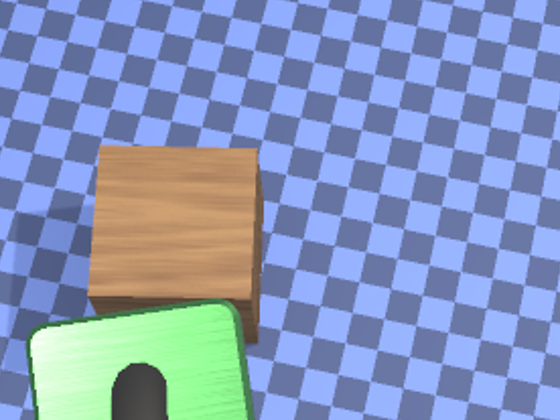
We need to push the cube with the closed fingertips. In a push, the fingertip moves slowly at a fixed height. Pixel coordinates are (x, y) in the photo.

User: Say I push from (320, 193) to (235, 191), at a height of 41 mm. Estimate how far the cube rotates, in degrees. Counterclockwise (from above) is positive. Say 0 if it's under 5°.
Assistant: 9
